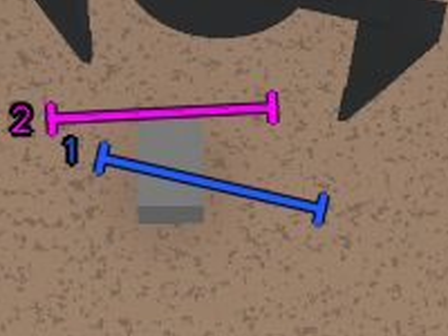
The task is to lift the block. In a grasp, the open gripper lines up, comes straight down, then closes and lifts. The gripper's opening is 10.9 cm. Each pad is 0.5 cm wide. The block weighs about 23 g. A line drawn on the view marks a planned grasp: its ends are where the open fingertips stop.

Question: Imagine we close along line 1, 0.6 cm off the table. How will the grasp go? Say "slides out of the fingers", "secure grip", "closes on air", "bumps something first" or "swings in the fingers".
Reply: secure grip
